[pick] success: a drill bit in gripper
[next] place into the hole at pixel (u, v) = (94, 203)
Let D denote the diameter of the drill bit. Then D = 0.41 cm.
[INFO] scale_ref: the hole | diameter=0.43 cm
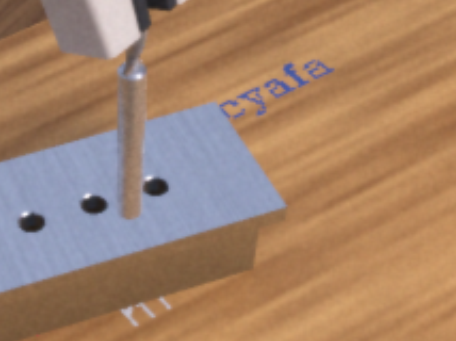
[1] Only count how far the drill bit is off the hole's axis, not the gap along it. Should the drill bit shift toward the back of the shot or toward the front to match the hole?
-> Toward the back
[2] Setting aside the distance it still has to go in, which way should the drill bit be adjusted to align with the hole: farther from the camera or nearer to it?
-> Farther
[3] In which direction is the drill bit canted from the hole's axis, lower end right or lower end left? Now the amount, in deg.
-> 0 degrees
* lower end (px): (129, 211)
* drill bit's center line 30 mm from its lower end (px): (132, 54)
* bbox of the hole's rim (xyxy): [81, 194, 107, 213]
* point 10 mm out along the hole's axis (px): (93, 157)
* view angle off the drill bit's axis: 45 degrees
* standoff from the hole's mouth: 6.5 mm
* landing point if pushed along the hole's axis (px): (128, 241)
